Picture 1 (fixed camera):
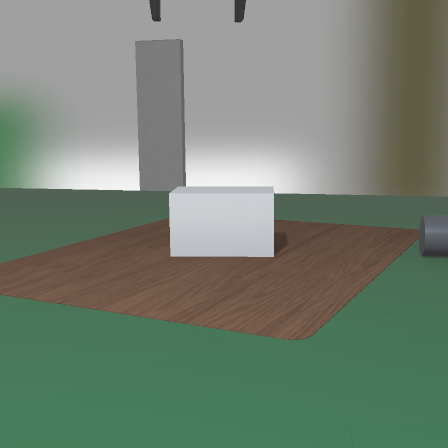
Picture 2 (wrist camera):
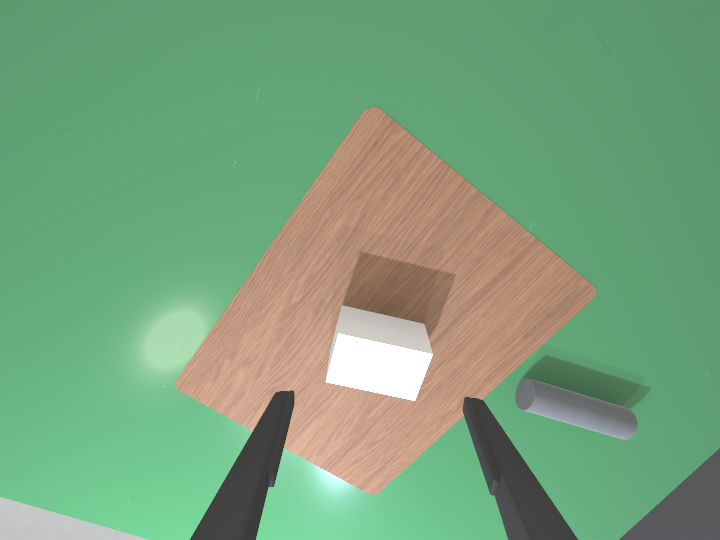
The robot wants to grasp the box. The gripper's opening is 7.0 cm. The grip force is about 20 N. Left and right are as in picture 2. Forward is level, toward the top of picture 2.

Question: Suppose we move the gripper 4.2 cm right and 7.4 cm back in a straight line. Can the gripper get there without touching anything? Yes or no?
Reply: Yes
